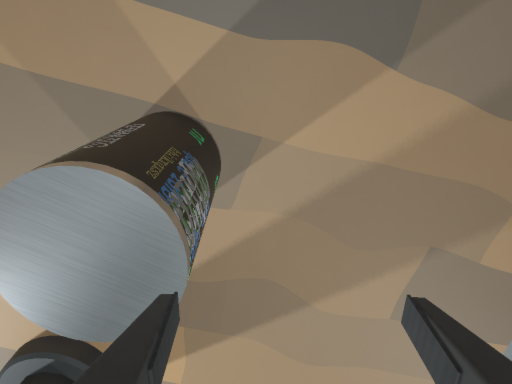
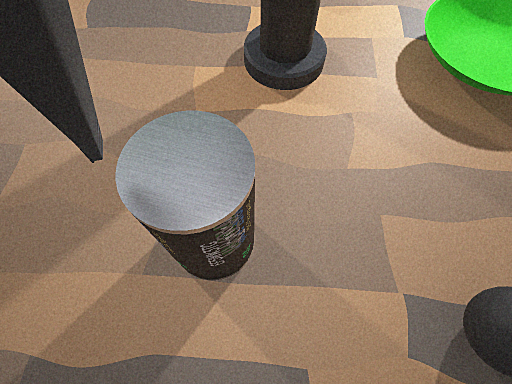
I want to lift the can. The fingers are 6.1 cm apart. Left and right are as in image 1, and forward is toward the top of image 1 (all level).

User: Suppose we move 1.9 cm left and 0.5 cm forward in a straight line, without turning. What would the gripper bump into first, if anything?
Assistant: Nothing
